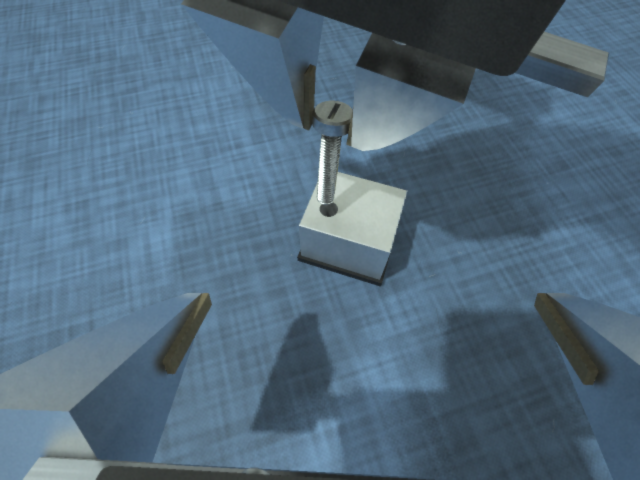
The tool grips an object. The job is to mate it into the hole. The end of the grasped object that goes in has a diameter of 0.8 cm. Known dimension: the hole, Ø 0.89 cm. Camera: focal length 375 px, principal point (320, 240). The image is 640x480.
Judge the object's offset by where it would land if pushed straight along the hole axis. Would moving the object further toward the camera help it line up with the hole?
No
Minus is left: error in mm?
-2 mm
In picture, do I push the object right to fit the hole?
Yes
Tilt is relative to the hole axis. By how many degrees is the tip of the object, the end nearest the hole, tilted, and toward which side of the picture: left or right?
2° to the left
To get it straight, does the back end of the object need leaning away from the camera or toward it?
Toward the camera
